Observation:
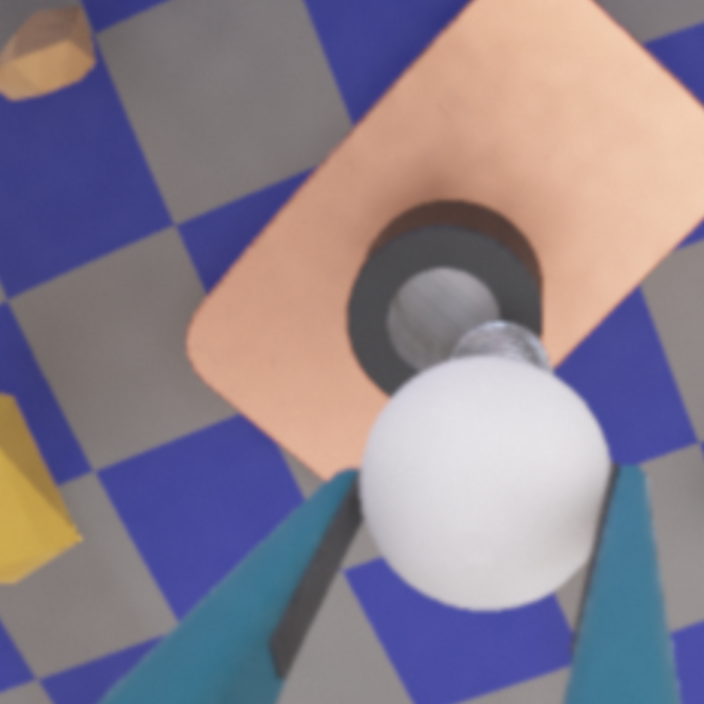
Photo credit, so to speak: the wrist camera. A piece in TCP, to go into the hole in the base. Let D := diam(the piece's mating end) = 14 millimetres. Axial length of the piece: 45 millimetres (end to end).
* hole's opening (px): (444, 323)
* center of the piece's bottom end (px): (500, 368)
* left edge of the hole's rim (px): (388, 315)
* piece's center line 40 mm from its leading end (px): (480, 524)
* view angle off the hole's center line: 19°
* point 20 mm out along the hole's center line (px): (433, 377)
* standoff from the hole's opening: 5 mm
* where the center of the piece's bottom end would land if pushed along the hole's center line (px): (501, 356)
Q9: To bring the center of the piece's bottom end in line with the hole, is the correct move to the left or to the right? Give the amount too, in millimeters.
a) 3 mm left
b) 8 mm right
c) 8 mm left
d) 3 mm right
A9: c
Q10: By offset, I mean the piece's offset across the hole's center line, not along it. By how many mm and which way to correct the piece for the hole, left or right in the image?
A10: 8 mm left
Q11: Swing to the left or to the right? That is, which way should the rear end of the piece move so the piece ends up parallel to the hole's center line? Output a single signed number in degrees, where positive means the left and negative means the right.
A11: -1
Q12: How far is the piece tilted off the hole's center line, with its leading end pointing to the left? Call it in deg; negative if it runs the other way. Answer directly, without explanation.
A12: -1
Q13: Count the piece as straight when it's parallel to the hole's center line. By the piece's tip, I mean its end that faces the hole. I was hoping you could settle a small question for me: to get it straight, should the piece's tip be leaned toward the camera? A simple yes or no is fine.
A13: No
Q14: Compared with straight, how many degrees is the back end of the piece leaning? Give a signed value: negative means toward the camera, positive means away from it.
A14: +4°
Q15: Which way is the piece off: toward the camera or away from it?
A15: Away from the camera, 4 mm.
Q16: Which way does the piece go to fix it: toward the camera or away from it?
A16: Toward the camera, 4 mm.
